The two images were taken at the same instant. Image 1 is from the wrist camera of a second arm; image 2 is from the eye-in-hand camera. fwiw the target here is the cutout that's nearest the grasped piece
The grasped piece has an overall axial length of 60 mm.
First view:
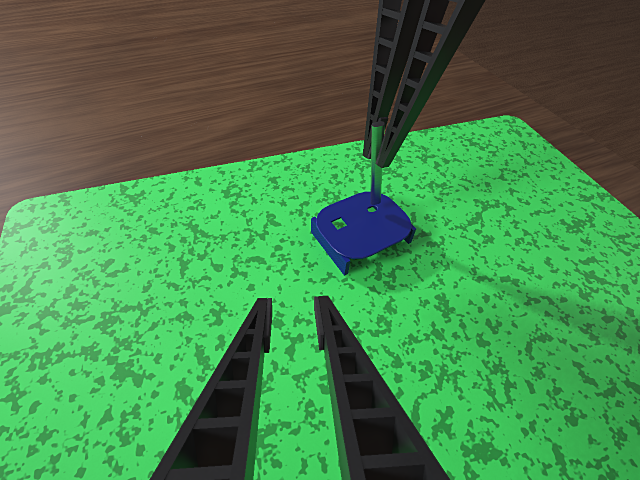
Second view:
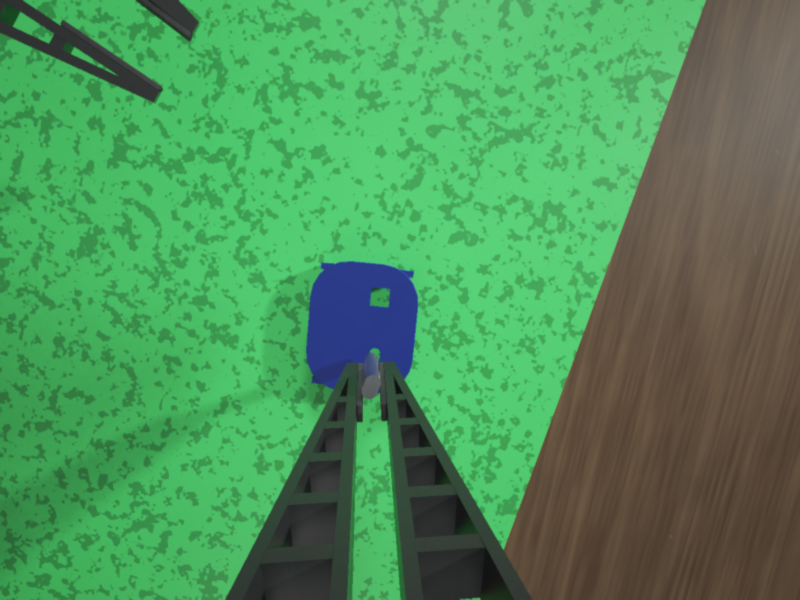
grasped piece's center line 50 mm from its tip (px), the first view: [377, 139]
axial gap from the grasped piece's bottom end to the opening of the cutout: 7 mm
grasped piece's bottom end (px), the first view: [375, 202]

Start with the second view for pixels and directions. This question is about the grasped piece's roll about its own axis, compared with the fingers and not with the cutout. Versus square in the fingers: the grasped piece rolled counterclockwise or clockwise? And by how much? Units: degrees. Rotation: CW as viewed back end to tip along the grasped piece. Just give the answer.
clockwise, 23°

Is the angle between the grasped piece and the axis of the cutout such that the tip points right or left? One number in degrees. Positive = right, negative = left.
-4
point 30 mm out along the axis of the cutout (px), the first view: [379, 175]
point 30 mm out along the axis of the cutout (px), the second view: [369, 374]
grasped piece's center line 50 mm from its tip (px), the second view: [371, 380]
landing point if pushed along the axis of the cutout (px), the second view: [371, 356]
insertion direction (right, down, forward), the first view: [-0.04, 0.63, 0.77]
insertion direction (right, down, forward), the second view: [0.00, -0.09, 1.00]

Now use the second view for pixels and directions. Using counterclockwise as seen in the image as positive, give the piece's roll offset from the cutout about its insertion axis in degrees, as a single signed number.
-16

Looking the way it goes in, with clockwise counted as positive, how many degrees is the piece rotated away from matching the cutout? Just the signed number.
+16
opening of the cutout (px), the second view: [374, 356]
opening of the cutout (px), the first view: [372, 208]
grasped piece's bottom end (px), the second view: [370, 360]
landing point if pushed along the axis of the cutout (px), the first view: [373, 209]
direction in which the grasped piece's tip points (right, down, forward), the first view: [0.09, 0.63, 0.77]

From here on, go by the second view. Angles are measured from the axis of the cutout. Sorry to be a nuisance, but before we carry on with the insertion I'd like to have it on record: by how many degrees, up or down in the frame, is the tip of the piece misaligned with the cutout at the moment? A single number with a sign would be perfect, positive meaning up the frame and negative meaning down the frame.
-6°

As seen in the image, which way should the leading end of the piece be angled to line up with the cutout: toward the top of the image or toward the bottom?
top
